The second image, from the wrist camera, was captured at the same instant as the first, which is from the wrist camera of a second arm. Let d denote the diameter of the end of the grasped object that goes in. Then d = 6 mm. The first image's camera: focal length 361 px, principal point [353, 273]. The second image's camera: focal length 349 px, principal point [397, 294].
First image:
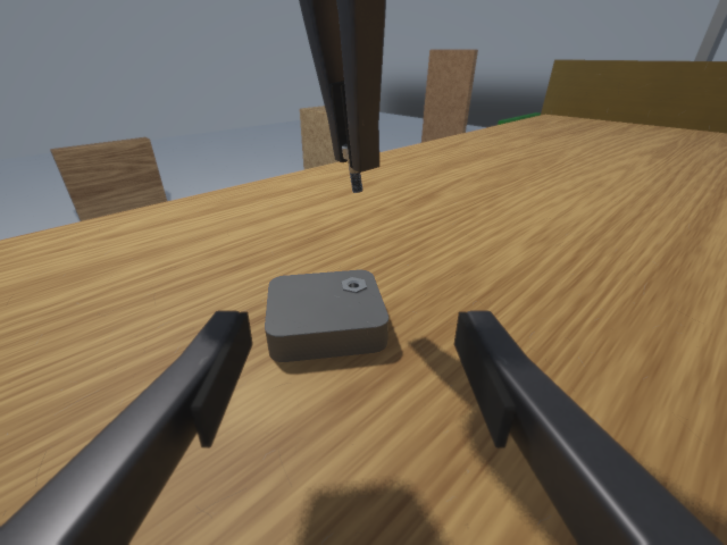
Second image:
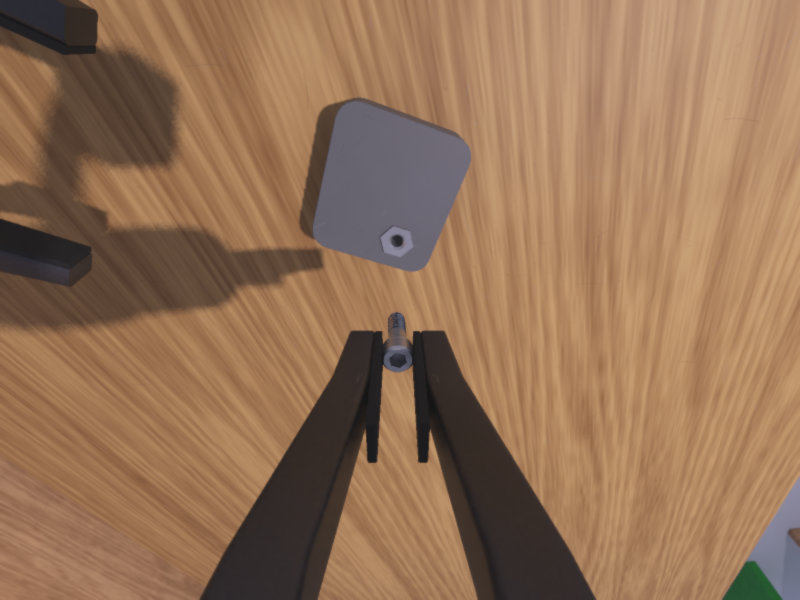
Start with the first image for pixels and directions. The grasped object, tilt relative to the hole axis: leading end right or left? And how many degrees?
Right, 8°
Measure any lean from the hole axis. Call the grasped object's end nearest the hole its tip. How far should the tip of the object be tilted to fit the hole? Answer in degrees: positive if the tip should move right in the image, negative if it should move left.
-8°
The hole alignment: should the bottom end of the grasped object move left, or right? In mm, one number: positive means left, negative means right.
+2
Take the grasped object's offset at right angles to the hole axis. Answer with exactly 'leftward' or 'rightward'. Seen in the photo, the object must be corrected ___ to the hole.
leftward
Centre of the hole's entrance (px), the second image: [396, 242]
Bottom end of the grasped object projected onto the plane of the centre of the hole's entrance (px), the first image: [357, 283]
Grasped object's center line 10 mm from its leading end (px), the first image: [355, 172]
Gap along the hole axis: 59 mm
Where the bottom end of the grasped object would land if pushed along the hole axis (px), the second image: [396, 246]
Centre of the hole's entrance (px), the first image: [353, 284]
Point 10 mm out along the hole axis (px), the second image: [396, 251]
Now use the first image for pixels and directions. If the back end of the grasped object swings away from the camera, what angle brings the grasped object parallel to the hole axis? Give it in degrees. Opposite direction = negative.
+3
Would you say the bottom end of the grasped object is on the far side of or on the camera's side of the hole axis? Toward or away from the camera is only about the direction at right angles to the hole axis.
Far side
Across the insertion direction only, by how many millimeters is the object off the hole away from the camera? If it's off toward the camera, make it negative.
+1 mm
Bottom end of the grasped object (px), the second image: [396, 319]
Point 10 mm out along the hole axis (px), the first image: [353, 270]
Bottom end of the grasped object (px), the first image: [357, 191]
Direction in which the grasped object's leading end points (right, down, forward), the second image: [-0.02, -0.41, 0.91]
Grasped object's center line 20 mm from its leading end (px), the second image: [397, 351]
